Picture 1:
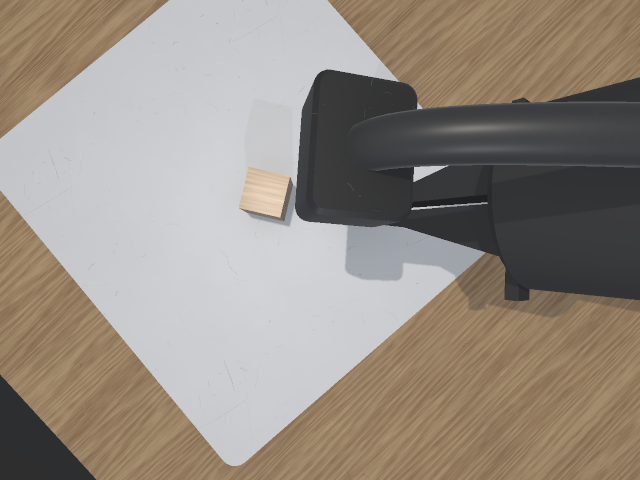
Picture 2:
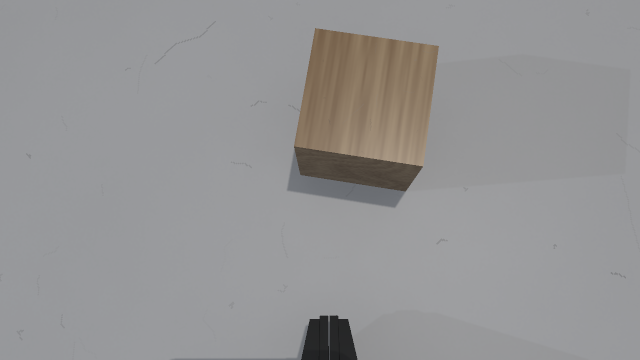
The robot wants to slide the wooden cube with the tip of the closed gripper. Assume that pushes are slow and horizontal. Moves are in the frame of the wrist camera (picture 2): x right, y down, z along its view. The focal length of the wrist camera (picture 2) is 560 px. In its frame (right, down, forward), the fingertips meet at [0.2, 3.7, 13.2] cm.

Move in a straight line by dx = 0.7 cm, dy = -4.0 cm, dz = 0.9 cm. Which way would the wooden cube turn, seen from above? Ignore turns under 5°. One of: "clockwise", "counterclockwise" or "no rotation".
no rotation

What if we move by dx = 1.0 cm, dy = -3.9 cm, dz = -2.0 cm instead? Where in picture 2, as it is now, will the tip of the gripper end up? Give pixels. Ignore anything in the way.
[379, 171]
